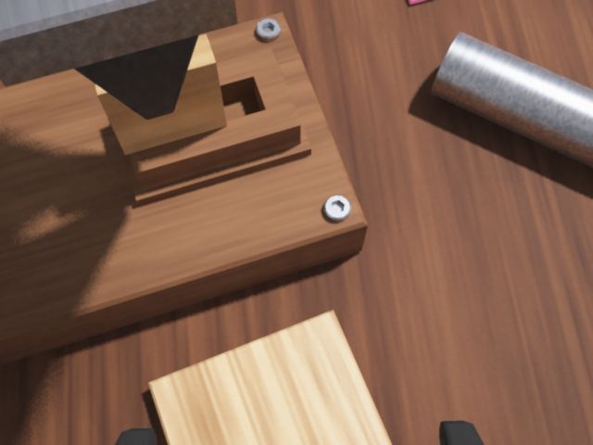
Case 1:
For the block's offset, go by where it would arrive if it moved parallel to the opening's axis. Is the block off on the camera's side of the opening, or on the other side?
the camera's side

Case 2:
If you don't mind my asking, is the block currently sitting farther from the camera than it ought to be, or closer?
closer

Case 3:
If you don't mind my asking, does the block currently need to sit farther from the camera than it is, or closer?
farther

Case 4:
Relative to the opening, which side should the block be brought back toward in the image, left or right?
Right

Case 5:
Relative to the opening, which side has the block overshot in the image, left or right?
Left

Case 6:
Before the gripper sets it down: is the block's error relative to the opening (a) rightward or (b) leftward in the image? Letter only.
b
